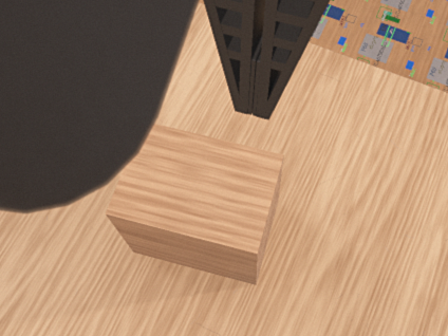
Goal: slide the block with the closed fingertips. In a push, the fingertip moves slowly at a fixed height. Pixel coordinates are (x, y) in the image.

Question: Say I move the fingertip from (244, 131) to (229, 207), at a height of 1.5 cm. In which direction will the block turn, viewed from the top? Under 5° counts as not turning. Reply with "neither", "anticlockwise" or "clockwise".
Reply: clockwise
